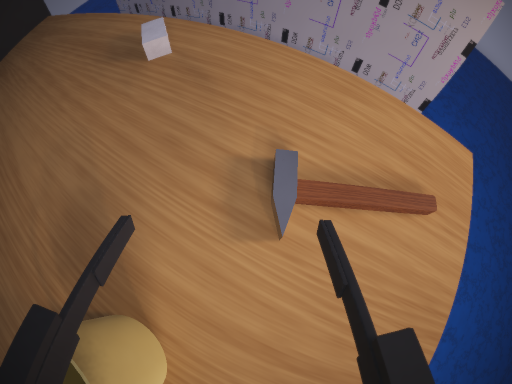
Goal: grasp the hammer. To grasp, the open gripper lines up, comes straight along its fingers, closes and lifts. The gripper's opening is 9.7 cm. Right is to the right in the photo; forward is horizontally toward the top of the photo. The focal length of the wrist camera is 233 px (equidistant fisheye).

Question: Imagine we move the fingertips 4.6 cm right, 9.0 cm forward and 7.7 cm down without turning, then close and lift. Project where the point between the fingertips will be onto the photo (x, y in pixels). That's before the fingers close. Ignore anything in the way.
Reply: [284, 149]

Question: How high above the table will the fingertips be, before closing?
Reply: 1.5 cm

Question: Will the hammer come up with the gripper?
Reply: Yes.

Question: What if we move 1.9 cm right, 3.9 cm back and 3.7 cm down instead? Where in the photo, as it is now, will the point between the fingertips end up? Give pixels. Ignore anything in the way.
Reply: [257, 298]

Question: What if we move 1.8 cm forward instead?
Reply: [222, 191]
